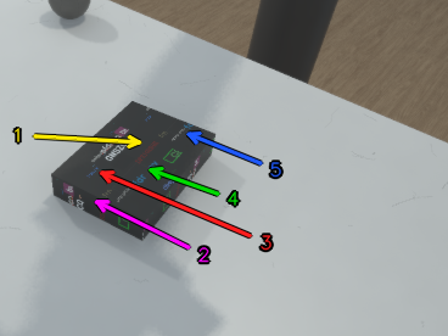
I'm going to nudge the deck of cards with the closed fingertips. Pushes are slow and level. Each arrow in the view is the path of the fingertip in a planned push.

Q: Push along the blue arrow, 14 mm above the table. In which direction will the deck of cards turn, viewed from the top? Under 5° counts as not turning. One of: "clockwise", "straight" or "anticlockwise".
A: anticlockwise
